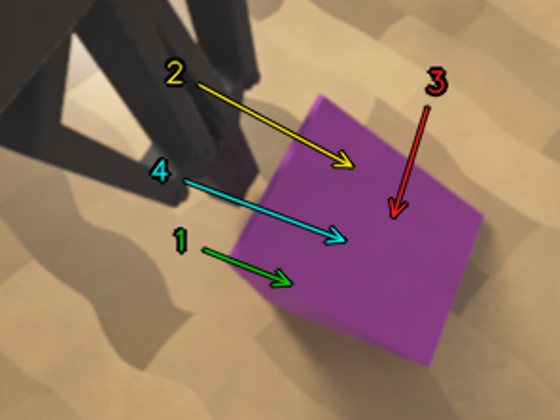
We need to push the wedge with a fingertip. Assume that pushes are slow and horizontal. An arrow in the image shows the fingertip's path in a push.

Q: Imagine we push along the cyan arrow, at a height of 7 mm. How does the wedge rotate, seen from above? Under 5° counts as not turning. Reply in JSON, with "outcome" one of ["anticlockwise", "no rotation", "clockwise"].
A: {"outcome": "no rotation"}
